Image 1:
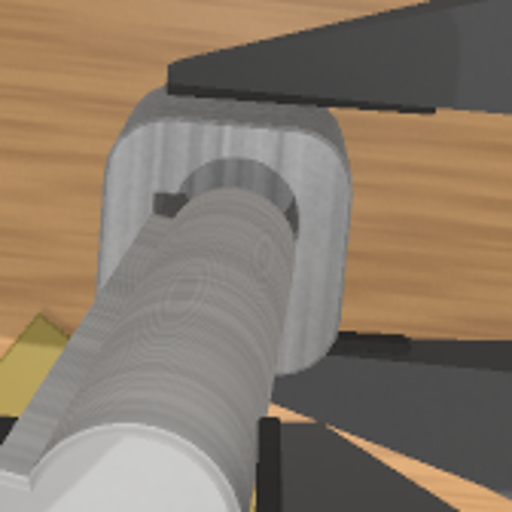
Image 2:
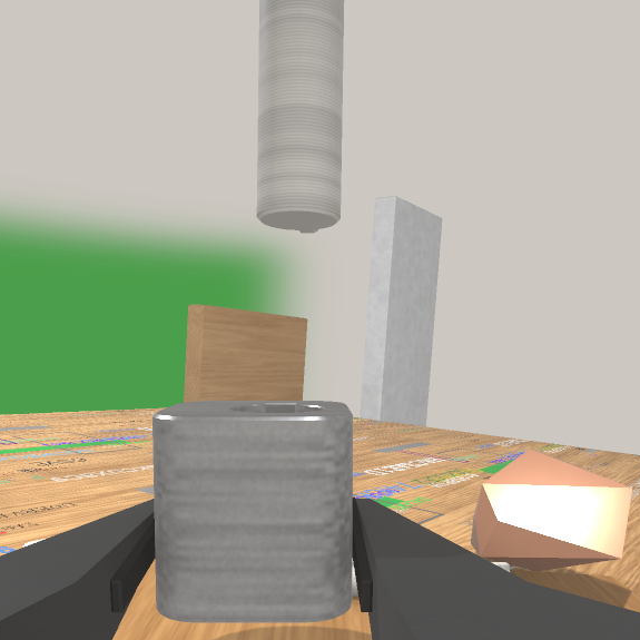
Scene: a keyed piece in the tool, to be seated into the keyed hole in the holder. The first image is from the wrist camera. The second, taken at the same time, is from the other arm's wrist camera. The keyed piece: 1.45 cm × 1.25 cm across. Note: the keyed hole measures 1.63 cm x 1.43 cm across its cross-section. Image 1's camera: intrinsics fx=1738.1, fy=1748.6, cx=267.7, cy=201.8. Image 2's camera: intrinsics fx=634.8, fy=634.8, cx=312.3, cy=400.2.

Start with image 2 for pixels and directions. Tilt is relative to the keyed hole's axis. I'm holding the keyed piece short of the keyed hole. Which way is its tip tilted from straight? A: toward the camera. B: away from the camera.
A
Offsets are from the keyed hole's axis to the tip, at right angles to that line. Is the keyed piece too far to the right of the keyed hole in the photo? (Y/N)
Y
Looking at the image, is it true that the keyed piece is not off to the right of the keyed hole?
No
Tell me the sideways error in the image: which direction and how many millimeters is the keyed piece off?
Right, 3 mm
